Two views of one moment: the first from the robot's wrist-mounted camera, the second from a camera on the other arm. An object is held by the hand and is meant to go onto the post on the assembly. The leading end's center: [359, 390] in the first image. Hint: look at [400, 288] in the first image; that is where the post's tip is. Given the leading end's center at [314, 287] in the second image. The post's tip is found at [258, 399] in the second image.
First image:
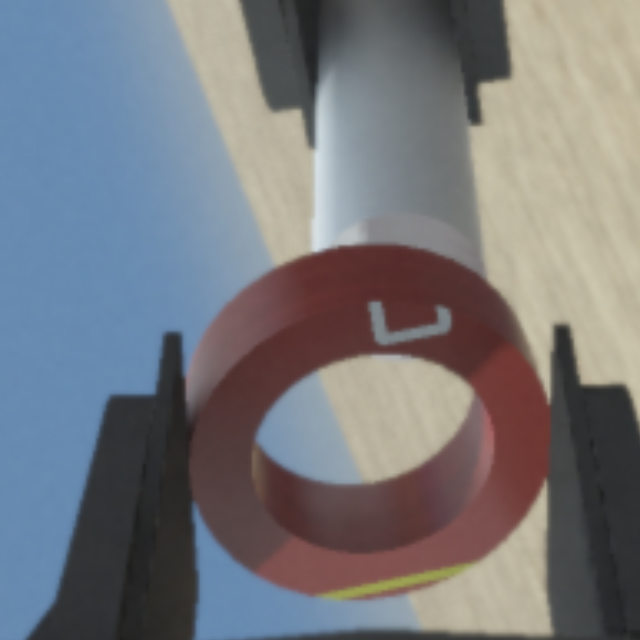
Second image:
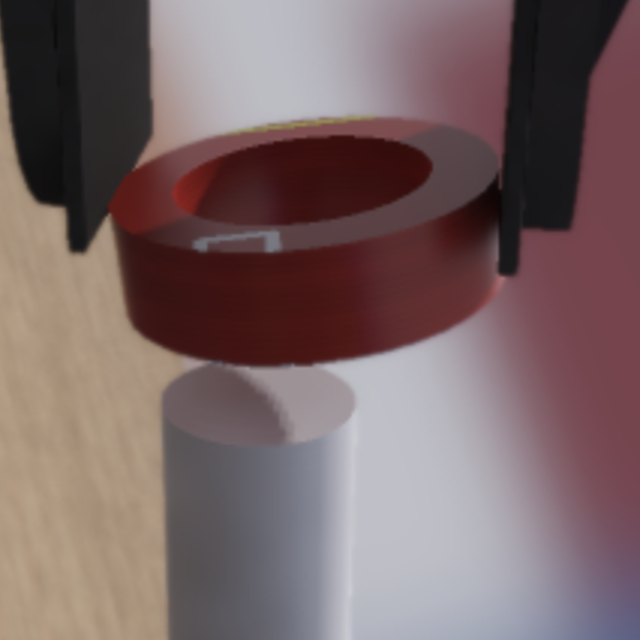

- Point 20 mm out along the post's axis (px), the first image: [410, 500]
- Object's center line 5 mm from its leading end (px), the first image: [370, 442]
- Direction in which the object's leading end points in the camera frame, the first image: [-0.14, -0.43, 0.89]
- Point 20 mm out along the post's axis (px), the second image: [258, 38]
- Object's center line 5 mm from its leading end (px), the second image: [304, 201]
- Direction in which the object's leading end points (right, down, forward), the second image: [0.12, 0.88, 0.46]
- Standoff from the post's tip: 5 mm
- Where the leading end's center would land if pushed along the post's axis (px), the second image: [312, 372]
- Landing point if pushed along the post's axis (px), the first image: [359, 340]

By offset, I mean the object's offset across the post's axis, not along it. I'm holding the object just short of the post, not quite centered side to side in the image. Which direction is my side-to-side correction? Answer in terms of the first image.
Rightward.

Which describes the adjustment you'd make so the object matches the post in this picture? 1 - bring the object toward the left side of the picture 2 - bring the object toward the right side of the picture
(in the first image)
2

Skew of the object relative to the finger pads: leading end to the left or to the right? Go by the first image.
Left

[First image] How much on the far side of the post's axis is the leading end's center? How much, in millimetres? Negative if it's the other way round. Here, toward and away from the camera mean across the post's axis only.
4

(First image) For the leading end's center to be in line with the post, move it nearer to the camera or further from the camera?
Nearer

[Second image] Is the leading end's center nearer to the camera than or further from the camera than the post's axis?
Further
